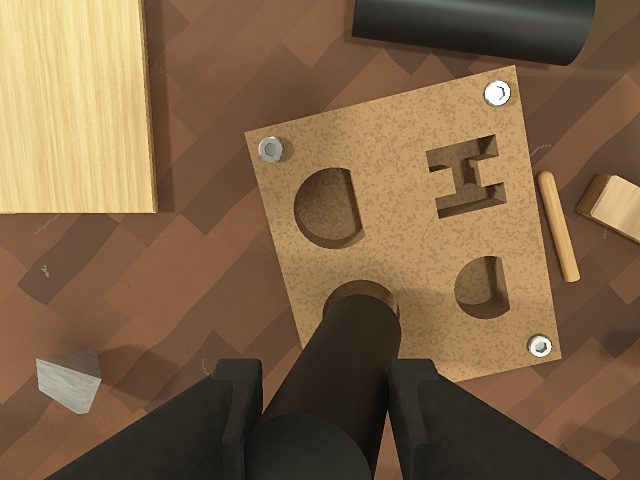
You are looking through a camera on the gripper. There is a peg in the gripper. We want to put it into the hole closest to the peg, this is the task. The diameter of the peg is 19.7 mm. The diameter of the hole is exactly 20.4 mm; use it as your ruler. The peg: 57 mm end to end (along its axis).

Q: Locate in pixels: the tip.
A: (361, 332)
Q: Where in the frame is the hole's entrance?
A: (361, 317)
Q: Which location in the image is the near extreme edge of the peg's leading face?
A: (354, 294)
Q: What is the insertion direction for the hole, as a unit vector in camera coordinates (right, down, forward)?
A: [0.00, -0.21, 0.98]
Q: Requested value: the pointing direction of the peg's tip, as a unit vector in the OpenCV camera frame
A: [0.21, -0.20, 0.96]
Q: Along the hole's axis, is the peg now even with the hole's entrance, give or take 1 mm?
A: No
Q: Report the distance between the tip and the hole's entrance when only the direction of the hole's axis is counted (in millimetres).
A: 8 mm
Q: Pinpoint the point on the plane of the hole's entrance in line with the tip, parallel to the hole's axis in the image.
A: (359, 320)
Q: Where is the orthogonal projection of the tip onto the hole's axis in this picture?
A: (363, 328)
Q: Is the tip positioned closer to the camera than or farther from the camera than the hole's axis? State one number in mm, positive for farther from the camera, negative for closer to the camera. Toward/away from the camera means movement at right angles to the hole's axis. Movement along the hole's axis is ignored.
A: 1
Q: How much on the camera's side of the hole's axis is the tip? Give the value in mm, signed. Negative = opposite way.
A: -1
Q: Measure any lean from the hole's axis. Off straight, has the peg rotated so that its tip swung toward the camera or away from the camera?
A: Away from the camera
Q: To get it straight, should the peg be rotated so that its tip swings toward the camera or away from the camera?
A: Toward the camera
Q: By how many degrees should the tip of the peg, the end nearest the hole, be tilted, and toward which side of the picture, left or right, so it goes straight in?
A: 11.9° to the left
